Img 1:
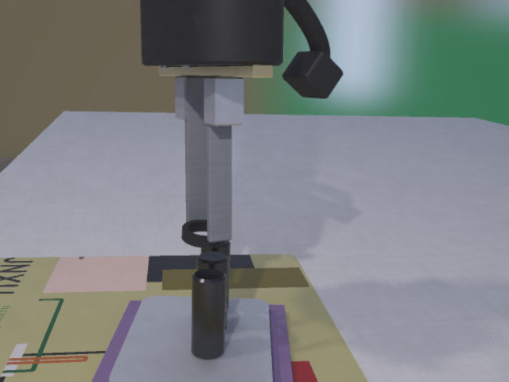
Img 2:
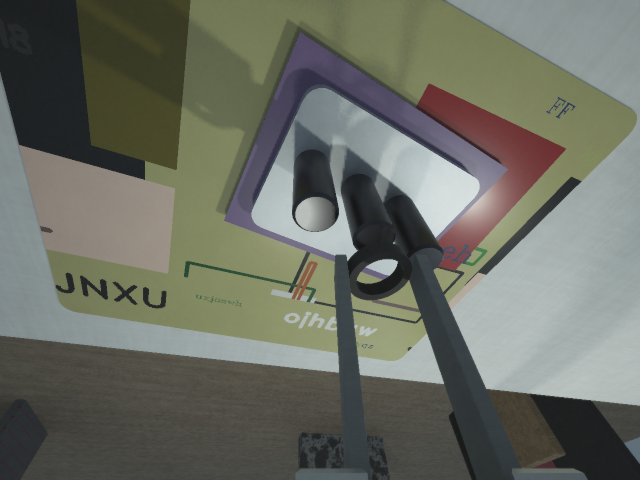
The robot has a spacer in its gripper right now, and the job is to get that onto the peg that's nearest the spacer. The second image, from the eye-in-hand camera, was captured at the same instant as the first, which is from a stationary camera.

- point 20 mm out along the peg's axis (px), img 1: [213, 225]
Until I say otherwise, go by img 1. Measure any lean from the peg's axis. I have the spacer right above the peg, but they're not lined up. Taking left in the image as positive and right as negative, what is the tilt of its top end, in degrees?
-3.2°
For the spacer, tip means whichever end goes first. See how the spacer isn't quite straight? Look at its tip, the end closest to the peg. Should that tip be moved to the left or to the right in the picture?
Right
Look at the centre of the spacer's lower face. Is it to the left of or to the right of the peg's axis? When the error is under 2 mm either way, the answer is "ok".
left
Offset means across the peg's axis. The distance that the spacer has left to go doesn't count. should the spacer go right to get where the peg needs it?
yes
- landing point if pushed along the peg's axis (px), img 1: [203, 256]
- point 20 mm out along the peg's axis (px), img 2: [385, 271]
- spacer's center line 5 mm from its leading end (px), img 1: [204, 231]
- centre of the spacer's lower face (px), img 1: [203, 238]
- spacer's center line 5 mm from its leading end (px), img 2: [378, 274]
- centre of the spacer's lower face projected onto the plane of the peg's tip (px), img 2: [369, 249]
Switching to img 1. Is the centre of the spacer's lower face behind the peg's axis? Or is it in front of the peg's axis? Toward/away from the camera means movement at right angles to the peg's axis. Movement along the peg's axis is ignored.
in front
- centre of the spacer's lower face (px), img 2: [374, 266]
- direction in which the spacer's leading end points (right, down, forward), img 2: [-0.18, -0.61, 0.77]
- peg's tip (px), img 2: [374, 239]
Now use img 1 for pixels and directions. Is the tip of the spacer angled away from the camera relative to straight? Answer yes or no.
yes
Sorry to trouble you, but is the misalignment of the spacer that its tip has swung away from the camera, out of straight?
Yes
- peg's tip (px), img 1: [212, 256]
